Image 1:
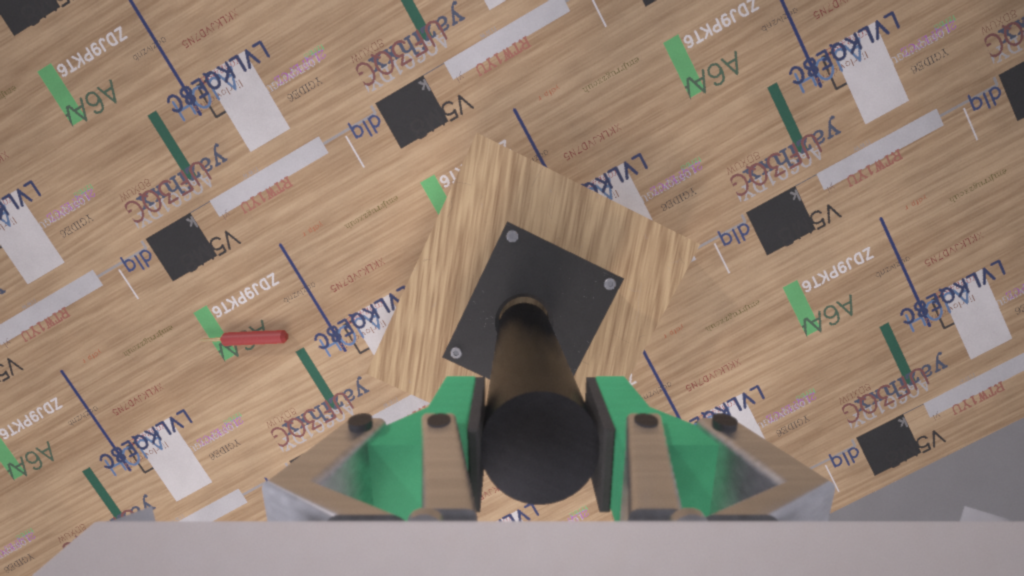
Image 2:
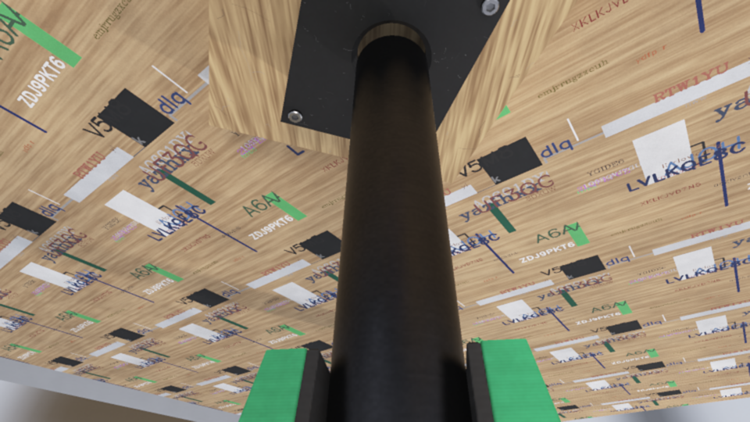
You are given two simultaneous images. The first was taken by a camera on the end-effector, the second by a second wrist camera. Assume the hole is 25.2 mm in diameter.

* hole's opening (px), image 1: [524, 322]
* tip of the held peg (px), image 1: [524, 328]
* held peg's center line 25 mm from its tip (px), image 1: [525, 340]
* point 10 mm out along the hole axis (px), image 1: [524, 326]
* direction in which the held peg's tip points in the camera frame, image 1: [0.00, -0.12, 0.99]
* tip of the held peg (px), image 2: [391, 69]
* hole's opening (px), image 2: [391, 60]
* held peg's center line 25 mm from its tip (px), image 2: [392, 114]
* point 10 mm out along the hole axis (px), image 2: [391, 75]
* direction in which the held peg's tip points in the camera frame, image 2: [0.01, -0.77, 0.64]
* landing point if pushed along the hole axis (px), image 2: [391, 56]
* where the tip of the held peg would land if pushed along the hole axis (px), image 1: [523, 324]
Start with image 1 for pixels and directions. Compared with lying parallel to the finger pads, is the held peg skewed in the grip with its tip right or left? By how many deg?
0°
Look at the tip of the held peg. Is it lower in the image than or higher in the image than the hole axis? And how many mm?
1 mm lower
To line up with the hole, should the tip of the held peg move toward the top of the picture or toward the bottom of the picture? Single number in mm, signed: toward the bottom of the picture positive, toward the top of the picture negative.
-1
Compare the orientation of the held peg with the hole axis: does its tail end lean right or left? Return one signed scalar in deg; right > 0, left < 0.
0
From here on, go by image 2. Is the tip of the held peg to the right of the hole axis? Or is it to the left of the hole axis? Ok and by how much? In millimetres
0 mm
